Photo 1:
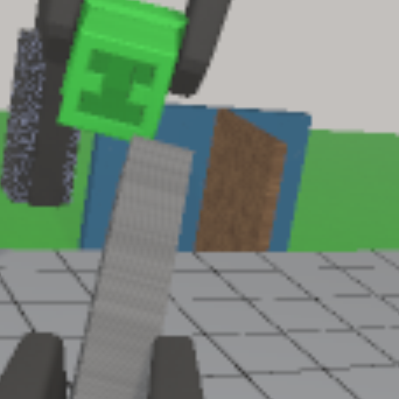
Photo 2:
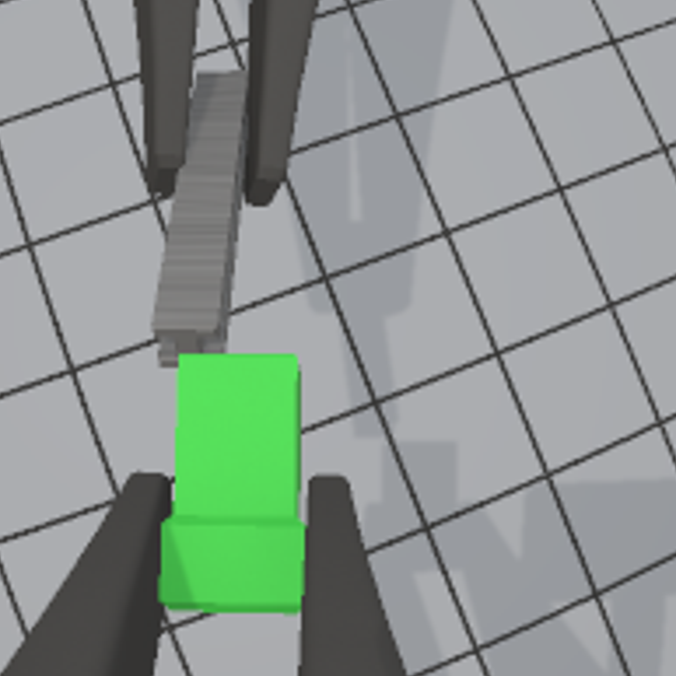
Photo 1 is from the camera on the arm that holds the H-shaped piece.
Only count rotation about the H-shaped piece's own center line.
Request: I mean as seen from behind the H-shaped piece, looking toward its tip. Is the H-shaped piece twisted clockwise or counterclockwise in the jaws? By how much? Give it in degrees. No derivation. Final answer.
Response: Clockwise, 15 degrees
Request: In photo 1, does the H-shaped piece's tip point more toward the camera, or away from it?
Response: Away
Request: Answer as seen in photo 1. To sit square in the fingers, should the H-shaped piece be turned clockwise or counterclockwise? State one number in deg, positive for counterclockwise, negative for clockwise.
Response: 15
